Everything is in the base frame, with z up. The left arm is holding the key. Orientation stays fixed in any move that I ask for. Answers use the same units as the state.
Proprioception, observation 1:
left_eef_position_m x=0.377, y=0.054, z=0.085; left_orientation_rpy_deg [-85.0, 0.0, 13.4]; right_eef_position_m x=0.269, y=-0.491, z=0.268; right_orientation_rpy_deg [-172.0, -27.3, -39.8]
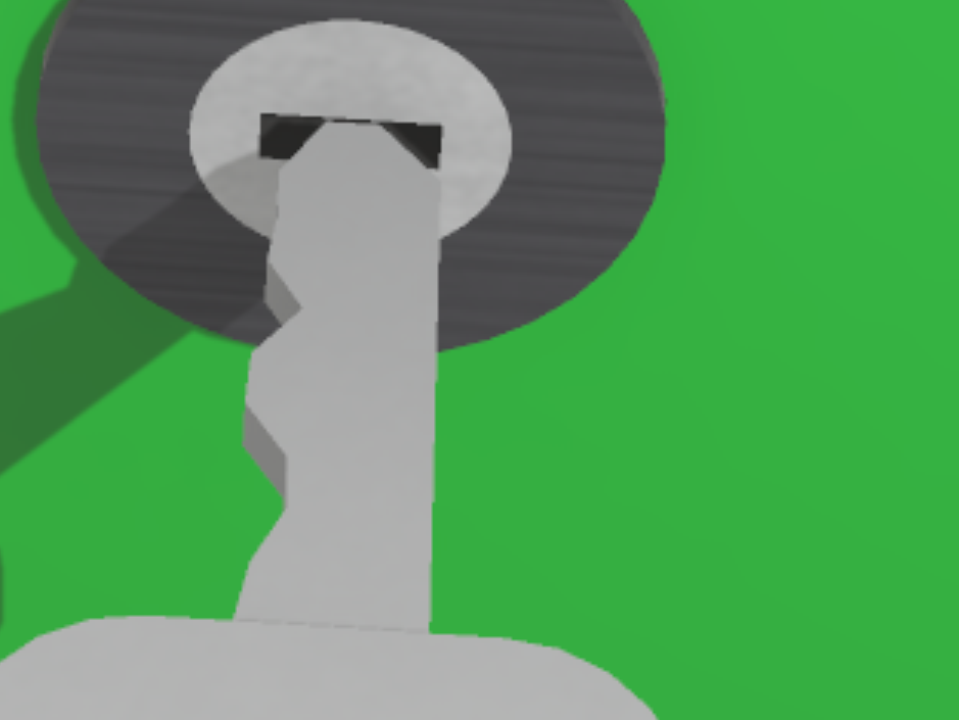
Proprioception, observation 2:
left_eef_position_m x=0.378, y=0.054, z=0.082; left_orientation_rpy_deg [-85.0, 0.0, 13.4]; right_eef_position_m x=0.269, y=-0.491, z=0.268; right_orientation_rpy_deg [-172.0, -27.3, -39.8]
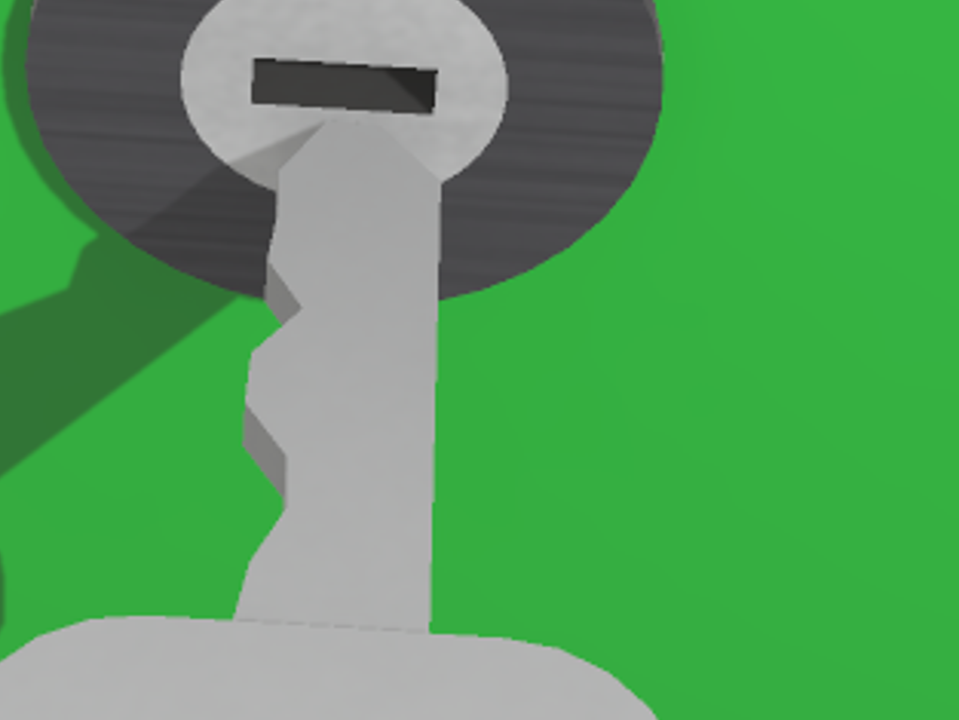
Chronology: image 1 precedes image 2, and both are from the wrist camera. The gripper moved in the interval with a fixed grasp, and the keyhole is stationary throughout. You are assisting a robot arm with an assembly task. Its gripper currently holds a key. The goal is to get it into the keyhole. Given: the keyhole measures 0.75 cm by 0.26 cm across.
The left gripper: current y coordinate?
0.054
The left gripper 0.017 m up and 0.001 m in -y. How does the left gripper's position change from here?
x=0.000, y=-0.001, z=0.017
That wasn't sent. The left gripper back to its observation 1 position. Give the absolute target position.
x=0.377, y=0.054, z=0.085
